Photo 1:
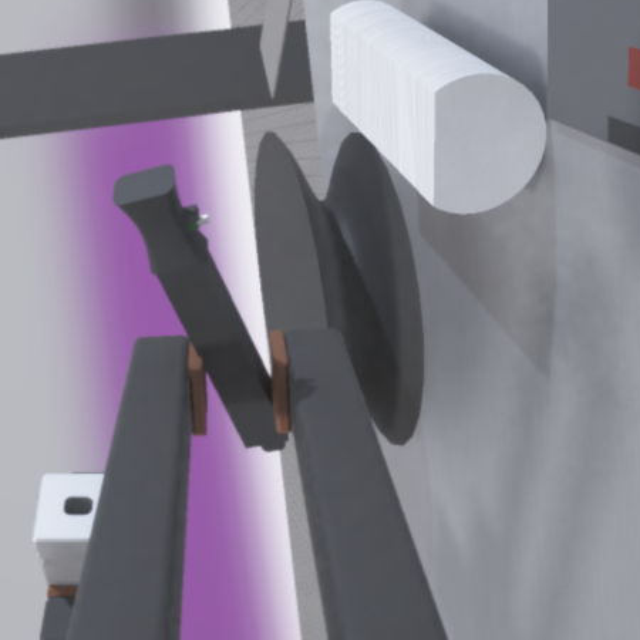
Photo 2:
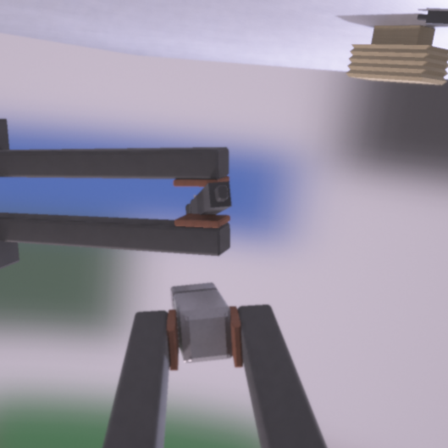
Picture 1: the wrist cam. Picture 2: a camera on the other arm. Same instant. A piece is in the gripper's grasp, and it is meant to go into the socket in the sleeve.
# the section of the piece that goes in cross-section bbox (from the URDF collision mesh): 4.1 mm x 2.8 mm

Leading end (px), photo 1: (274, 445)
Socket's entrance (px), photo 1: (78, 505)
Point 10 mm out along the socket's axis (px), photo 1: (69, 469)
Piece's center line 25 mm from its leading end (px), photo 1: (227, 351)
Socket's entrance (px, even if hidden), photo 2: (193, 307)
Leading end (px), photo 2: (223, 192)
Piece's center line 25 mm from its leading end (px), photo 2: (208, 203)
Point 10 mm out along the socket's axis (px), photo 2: (188, 296)
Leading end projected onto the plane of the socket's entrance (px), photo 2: (223, 192)
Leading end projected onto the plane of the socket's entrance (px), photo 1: (274, 449)
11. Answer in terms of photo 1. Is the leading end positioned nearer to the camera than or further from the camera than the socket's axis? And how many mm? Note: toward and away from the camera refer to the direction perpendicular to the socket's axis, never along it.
5.7 mm further
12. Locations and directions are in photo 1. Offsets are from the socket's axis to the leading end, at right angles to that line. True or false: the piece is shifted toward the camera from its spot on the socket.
False
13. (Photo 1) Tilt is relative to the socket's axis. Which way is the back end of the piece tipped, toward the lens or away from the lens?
Away from the lens
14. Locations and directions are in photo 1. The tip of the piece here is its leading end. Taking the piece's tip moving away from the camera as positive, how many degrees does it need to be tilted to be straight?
2°
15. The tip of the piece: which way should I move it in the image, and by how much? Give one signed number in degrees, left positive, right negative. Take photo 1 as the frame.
15°
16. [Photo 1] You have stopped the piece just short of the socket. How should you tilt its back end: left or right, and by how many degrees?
Right, 15°
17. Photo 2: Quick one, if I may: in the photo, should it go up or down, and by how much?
Down, 32.5 mm
